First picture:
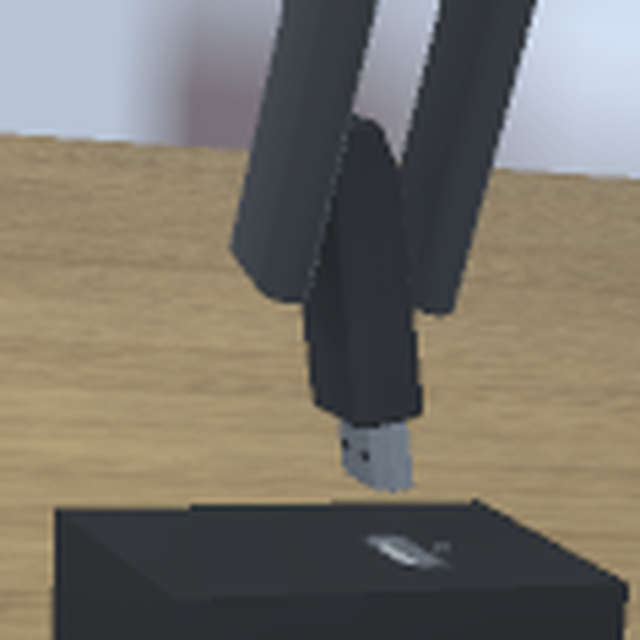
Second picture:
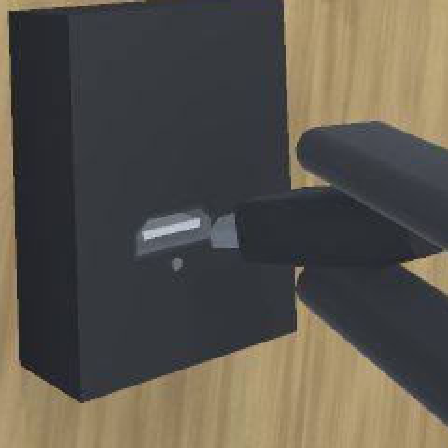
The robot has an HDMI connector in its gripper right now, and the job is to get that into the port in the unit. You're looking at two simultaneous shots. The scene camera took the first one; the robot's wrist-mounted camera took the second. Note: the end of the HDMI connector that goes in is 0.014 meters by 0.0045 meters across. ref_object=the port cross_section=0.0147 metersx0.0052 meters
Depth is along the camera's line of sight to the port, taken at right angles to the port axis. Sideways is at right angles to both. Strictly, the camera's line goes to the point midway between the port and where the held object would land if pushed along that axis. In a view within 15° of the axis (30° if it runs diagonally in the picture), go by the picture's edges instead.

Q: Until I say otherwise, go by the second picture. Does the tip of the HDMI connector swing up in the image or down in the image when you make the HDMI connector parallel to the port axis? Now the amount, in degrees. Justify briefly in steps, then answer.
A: Tip at (244, 225)
30 mm back along its center line: (366, 223)
If it were straight, that would be at (370, 262)
The difference has a component of 36.1 px up in the image
At about 7.23 px/mm, that's 36.1 / 7.23 = 5.0 mm
Its rear end leans asin(5.0 / 30) = 10° that way, so its tip points down in the image
So: up, 10 deg

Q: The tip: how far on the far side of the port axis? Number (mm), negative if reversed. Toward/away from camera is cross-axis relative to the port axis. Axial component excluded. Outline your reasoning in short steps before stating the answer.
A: The second picture: tip at (244, 225), port at (174, 230)
The first picture: tip at (375, 479), port at (402, 550)
Let g be the gap along the axis, d the offset away from the second picture's camera, and s the offset downward in the second picture
s ≈ -3.9 mm
In the second picture it looks 10.6 mm out along the axis: 0.59 g + 0.81 d + 0.01 s = 10.6
In the first picture it looks 8.7 mm out along the axis: 0.97 g + 0.24 d = 8.7
Solving: g = 7.0 mm, d = 8.1 mm
So: 8.1

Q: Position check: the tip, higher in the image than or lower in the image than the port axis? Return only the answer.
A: higher
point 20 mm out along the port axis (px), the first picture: (413, 392)
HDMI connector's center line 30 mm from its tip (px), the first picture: (350, 243)
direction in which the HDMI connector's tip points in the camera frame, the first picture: [0.05, 0.90, 0.43]
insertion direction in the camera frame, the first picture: [-0.11, 0.93, 0.35]
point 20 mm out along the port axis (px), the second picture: (248, 254)
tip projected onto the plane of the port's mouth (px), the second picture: (219, 218)
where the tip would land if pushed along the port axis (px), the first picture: (371, 533)

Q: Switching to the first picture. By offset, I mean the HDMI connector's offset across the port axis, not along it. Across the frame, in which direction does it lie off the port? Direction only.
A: left
